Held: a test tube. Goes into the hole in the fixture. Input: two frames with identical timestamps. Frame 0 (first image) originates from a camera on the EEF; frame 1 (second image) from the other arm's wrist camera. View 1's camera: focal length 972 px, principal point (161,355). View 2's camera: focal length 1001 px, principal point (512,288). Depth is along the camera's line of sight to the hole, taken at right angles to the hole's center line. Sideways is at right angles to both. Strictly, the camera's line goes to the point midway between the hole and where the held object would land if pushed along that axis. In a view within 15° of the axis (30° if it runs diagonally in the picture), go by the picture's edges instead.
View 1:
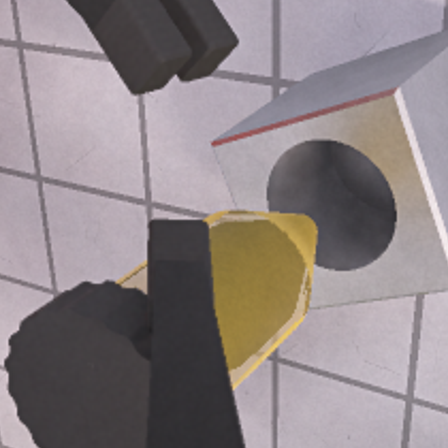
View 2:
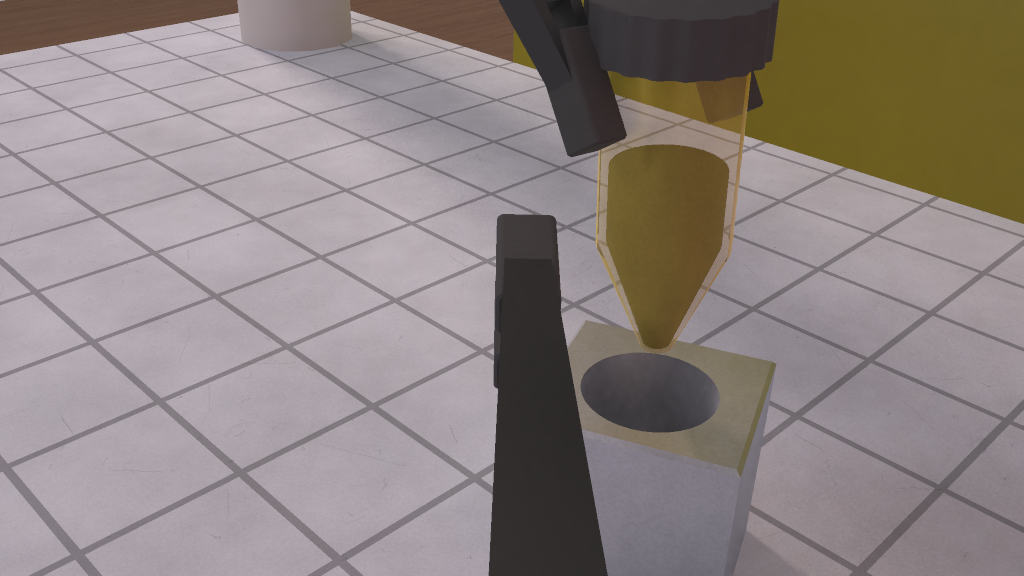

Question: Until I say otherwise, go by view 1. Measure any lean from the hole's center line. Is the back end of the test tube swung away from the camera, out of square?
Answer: No
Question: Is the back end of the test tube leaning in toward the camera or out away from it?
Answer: toward
